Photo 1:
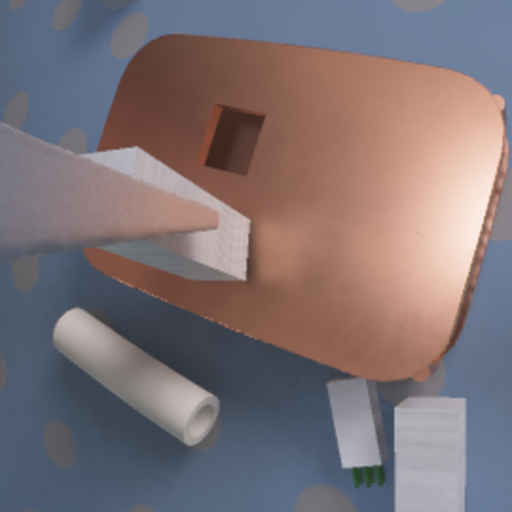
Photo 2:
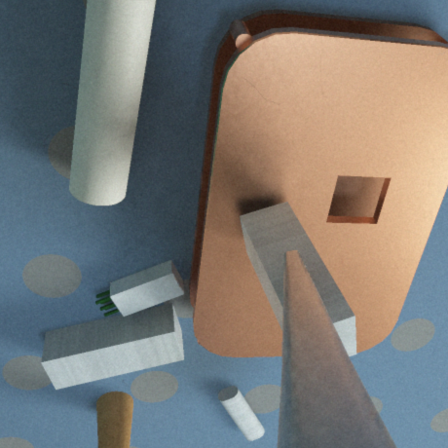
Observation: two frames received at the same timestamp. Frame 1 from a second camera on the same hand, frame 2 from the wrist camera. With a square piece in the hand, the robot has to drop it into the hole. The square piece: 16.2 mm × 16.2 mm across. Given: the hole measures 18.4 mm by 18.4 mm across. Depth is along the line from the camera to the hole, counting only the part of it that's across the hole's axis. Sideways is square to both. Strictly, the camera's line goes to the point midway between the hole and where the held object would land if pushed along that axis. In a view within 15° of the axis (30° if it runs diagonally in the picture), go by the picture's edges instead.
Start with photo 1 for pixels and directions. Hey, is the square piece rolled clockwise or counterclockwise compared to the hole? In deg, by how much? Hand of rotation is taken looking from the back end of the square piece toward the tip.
Counterclockwise, 17°
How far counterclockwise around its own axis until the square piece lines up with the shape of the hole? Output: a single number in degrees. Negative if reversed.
-17
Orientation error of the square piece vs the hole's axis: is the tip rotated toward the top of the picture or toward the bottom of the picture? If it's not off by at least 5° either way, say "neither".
Down
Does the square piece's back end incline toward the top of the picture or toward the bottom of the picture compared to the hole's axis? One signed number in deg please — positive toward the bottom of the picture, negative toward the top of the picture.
-8
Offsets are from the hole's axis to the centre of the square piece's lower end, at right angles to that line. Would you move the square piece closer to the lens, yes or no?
No
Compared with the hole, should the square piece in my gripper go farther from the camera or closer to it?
It should go farther from the camera.
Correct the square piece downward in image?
No
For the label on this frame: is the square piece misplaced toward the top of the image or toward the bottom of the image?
Bottom
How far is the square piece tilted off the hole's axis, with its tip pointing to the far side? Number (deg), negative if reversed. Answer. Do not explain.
2
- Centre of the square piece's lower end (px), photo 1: (220, 250)
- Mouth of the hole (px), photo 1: (230, 138)
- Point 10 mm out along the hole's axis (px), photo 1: (210, 129)
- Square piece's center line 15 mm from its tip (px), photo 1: (192, 237)
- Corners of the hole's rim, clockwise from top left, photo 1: (215, 103), (266, 113), (246, 176), (195, 163)
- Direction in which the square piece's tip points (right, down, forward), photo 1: [0.18, 0.22, 0.96]
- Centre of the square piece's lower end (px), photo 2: (266, 227)
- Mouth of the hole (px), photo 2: (358, 200)
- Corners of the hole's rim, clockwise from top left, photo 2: (338, 175), (391, 177), (376, 223), (326, 222)
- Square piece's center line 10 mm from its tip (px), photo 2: (276, 246)
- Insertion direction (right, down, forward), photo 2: [-0.16, -0.57, 0.81]
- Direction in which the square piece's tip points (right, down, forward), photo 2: [-0.29, -0.60, 0.75]
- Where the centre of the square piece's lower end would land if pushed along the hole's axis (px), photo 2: (265, 222)
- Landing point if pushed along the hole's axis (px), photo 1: (226, 251)
